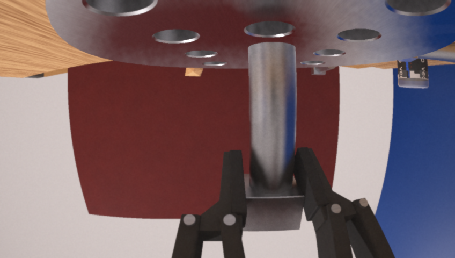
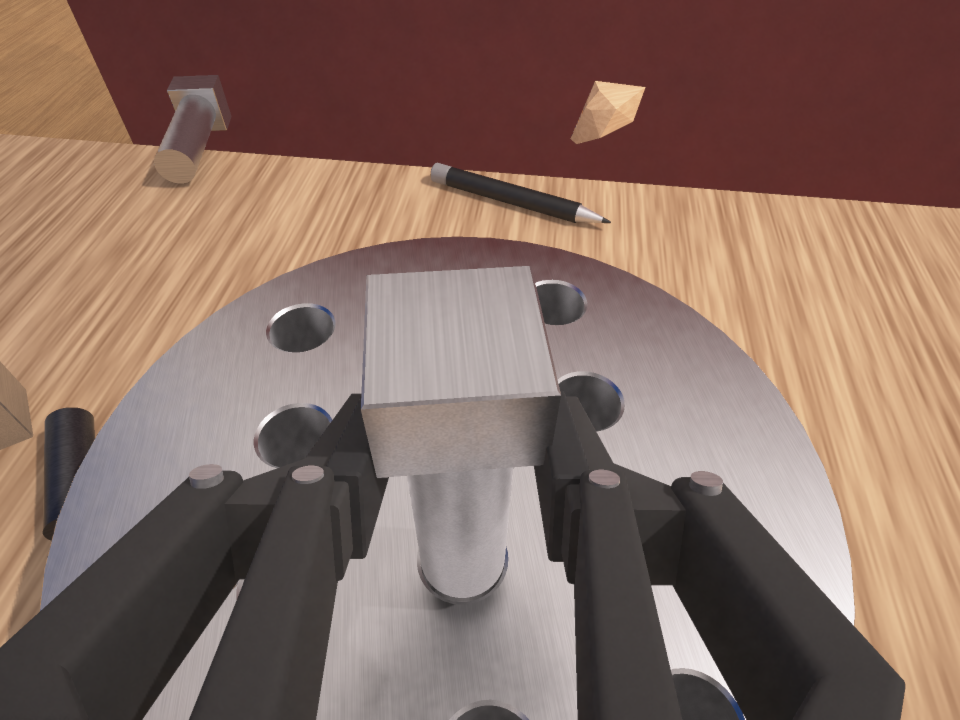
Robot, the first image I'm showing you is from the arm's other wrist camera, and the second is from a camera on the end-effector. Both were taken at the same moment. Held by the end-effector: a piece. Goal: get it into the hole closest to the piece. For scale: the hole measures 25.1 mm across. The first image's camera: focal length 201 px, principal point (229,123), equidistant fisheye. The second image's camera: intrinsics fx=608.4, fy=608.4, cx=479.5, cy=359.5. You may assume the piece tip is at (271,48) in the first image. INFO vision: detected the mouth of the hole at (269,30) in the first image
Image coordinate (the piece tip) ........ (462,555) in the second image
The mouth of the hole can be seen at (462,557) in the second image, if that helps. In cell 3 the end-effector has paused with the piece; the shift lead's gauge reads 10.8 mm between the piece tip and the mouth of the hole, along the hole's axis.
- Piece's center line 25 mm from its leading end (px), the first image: (272,97)
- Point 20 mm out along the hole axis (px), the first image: (271,67)
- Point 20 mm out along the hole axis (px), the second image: (461,528)
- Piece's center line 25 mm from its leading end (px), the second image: (461,513)
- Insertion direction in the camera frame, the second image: [0.00, 0.65, 0.76]
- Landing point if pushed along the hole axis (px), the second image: (463,570)
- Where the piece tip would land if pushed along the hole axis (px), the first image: (270,27)

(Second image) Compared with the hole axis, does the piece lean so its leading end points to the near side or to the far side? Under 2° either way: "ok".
ok

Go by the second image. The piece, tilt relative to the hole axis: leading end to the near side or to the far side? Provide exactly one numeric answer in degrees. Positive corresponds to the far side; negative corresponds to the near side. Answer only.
0

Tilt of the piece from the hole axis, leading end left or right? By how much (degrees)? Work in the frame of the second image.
0°

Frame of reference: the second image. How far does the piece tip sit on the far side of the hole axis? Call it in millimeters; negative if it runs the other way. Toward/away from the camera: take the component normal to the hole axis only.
-3.8

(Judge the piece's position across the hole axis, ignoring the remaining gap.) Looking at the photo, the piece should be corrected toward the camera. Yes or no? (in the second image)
No

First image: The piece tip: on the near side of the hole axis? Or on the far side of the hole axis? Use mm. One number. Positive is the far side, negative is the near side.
-3.8

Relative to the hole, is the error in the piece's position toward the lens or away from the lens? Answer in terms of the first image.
Toward the lens
